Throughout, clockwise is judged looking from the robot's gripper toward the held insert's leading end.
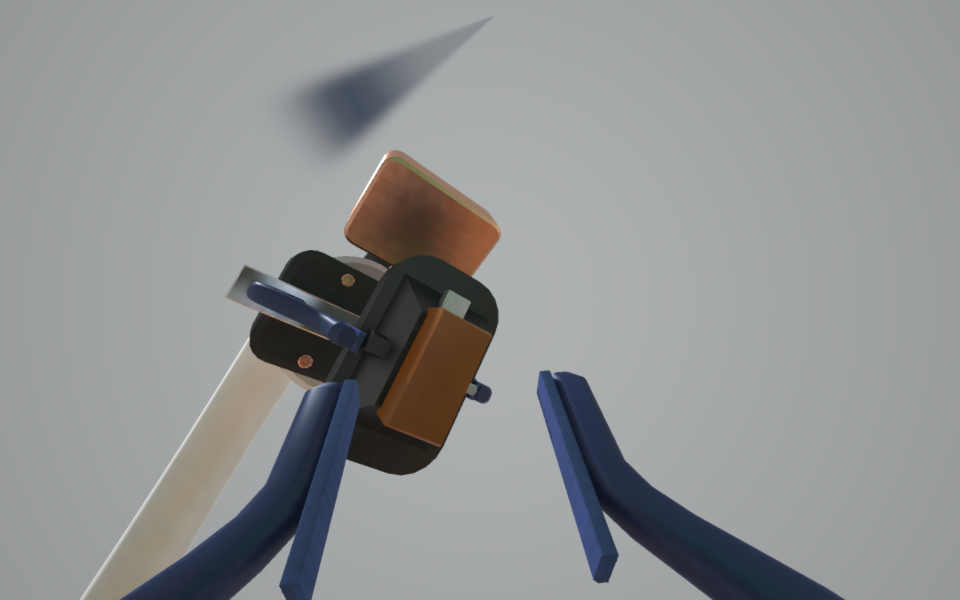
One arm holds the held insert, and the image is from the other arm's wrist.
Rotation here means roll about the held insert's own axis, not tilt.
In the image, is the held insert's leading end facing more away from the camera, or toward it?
toward

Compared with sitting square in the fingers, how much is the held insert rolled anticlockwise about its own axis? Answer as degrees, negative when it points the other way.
2

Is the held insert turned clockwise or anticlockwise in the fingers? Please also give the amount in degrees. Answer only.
anticlockwise, 2 degrees
